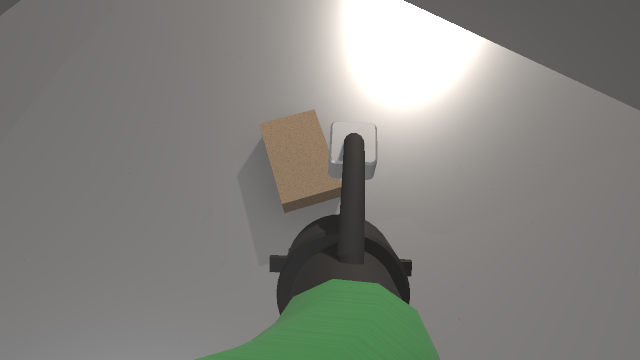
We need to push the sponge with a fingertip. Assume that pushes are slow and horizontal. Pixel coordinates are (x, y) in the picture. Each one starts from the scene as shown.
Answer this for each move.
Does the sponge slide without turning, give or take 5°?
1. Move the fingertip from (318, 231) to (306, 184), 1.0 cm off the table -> Yes
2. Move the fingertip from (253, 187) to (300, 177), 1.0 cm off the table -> No
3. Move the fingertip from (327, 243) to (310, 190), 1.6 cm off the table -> Yes
